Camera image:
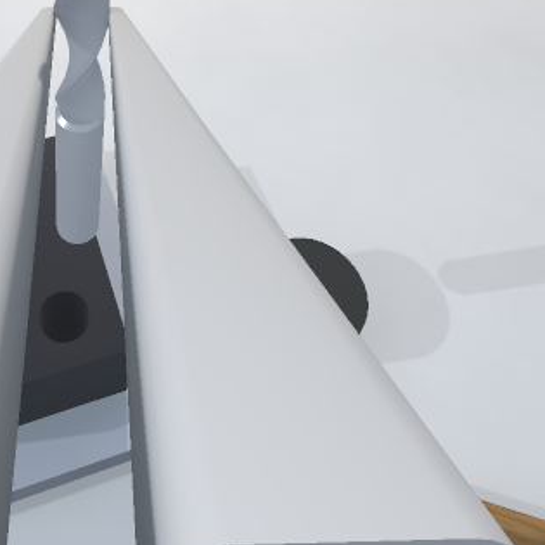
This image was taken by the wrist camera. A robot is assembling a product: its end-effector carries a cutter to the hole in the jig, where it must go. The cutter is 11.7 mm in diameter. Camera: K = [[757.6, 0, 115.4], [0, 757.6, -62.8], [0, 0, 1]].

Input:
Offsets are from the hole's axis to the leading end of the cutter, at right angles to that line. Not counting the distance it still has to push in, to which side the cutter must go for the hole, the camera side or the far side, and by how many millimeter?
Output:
To the camera side, 11.3 mm.
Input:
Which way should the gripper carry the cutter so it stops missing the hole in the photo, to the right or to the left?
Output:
It should carry it to the left.
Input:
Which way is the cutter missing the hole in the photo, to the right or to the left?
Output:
It's missing it to the right.
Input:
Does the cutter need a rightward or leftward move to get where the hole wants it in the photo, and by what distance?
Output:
Leftward, 4.1 mm
